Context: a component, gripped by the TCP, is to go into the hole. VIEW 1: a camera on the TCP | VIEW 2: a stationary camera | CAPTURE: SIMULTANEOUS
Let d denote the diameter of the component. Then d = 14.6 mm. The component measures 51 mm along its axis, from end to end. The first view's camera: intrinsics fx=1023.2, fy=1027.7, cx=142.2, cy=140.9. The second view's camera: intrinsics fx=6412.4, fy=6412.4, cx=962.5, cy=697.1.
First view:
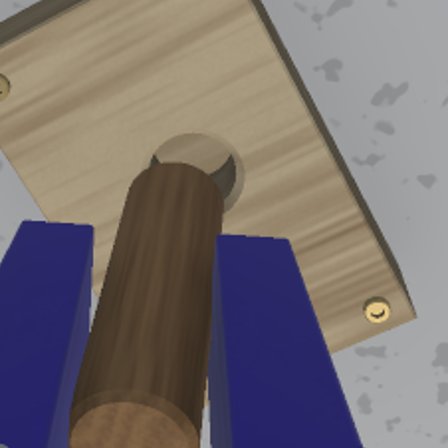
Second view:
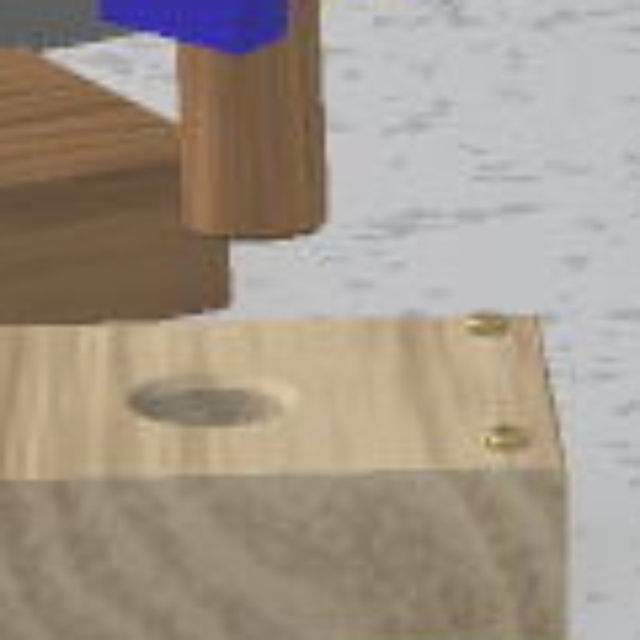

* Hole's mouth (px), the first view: (192, 176)
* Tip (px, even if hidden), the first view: (175, 201)
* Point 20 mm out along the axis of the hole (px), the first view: (191, 234)
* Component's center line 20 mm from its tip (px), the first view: (161, 278)
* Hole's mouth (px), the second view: (212, 398)
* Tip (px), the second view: (257, 229)
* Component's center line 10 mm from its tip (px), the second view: (252, 132)
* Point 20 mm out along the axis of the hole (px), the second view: (207, 210)
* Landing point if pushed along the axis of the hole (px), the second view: (261, 397)
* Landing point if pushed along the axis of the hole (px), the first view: (177, 153)

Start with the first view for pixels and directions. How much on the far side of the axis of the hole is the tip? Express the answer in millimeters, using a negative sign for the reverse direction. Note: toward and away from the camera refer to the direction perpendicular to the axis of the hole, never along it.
-4.2

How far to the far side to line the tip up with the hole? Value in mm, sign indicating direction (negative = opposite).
+4.2

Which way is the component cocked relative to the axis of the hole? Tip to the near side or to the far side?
Near side

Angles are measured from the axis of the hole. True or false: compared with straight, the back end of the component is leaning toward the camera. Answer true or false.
false

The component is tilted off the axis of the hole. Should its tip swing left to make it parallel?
Yes

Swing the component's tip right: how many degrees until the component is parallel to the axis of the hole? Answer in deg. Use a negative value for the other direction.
-4
